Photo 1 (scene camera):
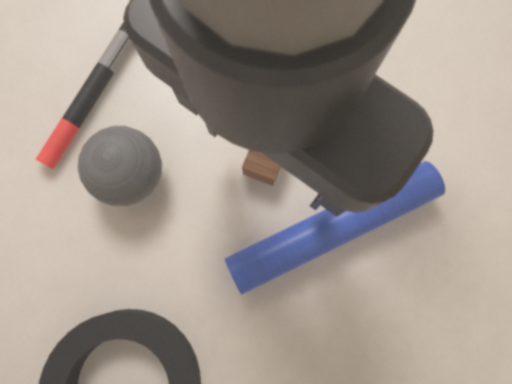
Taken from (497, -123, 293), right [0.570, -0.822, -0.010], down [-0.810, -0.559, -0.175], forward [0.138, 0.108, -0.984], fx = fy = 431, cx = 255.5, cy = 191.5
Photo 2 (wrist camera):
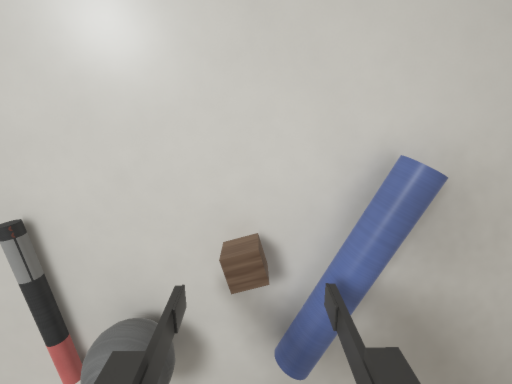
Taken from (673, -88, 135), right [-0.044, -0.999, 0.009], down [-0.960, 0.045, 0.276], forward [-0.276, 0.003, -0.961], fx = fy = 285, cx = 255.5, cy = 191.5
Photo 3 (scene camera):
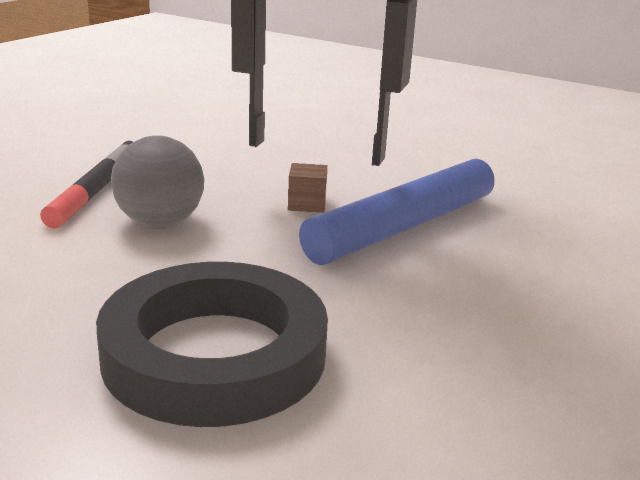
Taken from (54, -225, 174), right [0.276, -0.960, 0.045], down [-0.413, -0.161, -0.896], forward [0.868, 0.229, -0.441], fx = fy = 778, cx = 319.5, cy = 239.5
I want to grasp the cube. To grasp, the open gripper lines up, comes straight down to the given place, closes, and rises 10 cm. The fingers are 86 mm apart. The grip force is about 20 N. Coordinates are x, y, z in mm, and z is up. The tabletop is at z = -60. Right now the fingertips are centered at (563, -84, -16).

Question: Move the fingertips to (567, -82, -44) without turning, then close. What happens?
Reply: It's held firmly, and lifts cleanly.

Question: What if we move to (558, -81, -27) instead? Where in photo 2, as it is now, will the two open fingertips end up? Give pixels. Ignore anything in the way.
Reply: (185, 293) and (316, 291)

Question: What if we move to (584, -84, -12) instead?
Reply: (180, 270) and (327, 268)

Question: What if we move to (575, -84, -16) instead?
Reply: (183, 278) and (325, 276)

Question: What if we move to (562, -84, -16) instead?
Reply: (186, 297) and (324, 295)
